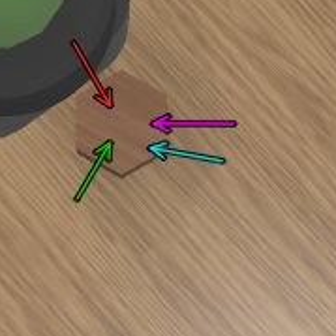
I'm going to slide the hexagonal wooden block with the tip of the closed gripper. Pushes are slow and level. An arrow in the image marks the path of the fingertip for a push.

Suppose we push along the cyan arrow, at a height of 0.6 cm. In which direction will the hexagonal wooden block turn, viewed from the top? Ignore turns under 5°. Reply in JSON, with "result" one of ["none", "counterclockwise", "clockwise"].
{"result": "clockwise"}
